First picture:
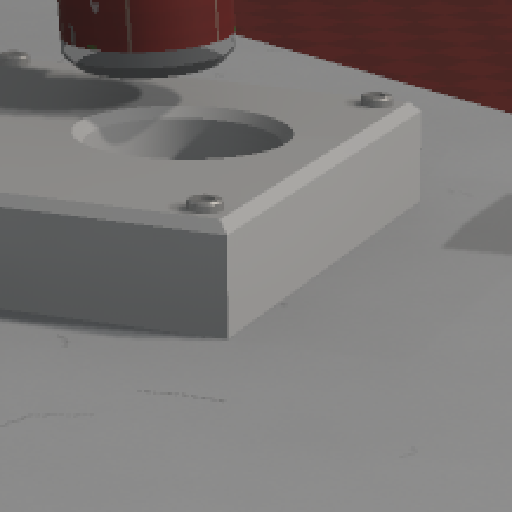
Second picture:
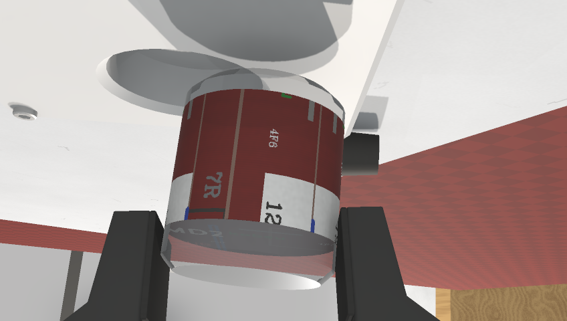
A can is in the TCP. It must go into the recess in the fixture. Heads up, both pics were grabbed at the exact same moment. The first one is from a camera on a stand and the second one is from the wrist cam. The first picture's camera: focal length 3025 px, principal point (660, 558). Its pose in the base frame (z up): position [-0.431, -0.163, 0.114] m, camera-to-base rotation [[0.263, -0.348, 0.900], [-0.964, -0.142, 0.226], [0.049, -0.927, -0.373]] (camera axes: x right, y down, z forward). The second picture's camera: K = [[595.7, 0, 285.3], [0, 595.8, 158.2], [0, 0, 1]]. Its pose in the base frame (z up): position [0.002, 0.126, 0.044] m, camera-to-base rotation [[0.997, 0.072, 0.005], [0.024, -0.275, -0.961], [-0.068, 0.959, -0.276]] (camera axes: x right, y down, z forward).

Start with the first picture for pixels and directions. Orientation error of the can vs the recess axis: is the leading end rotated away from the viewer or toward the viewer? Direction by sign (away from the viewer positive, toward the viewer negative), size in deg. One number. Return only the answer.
0
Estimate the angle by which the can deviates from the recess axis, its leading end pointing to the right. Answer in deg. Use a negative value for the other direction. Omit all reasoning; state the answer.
+3
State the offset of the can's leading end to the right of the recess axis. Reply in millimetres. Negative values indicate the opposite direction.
-4.9
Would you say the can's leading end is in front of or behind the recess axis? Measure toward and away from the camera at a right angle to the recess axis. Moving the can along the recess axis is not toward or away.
behind
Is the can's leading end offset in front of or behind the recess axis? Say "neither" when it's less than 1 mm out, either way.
behind
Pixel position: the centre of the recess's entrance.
(183, 131)
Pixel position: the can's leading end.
(150, 61)
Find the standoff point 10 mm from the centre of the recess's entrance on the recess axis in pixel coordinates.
(182, 66)
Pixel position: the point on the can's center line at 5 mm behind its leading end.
(147, 29)
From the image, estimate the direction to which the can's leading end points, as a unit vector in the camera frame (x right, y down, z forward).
[0.01, 0.92, 0.38]
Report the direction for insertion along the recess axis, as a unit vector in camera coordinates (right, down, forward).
[-0.05, 0.93, 0.37]
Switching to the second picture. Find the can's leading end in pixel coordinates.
(266, 100)
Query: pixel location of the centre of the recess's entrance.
(184, 88)
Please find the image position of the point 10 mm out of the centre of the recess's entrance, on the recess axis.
(178, 137)
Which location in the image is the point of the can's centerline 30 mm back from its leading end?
(246, 278)
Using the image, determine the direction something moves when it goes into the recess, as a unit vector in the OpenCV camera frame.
[0.07, -0.96, 0.28]
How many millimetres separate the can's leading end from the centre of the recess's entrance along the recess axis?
6.2 mm
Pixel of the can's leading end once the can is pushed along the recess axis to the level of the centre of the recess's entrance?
(269, 66)
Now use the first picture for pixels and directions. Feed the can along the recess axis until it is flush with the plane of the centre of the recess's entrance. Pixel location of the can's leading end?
(150, 99)
